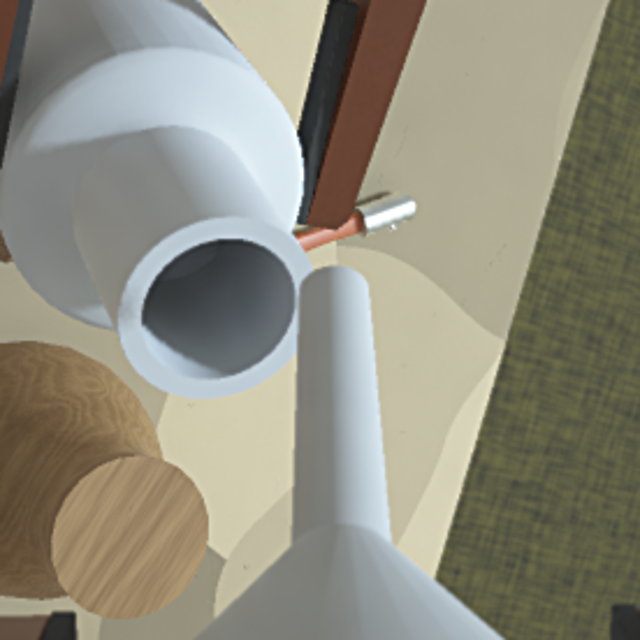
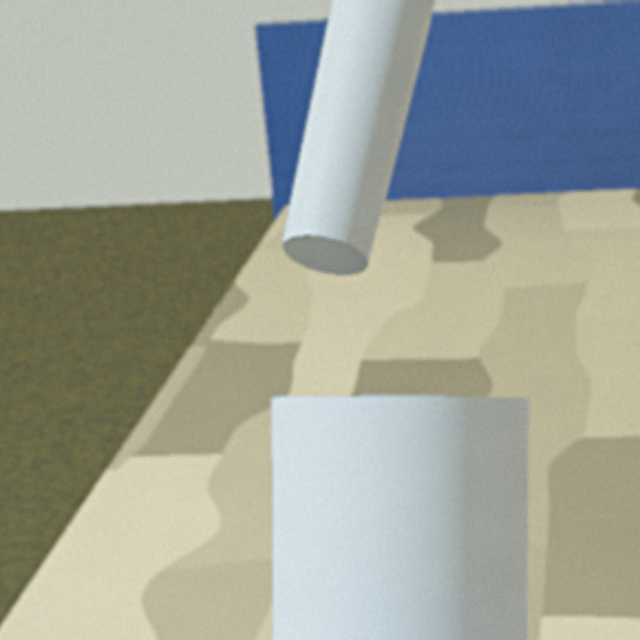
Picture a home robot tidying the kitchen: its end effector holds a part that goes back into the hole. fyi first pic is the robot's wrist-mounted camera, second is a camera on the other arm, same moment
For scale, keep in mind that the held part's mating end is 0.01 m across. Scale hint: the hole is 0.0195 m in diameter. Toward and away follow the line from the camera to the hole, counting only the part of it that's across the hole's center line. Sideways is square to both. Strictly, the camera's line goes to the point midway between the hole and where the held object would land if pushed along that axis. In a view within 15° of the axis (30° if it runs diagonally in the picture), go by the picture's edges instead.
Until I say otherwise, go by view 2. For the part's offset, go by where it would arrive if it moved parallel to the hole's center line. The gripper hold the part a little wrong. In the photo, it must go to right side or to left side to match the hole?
Right side
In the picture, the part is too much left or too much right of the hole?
Too much left
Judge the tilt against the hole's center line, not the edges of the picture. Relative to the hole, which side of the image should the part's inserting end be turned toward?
Right
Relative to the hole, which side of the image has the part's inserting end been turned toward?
Left
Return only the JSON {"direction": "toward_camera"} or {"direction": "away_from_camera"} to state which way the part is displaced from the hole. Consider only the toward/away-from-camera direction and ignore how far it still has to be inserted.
{"direction": "toward_camera"}
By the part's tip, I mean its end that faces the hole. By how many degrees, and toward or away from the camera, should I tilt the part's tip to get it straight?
19 degrees, away from the camera.
